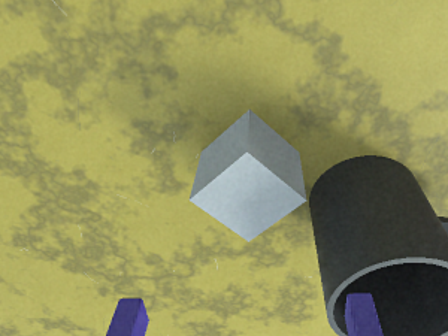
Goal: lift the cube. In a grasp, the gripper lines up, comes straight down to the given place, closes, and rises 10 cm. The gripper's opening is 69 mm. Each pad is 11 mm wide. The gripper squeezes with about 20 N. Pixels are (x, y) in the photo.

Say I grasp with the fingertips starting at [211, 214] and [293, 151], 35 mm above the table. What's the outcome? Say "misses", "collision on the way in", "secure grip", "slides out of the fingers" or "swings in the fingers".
secure grip
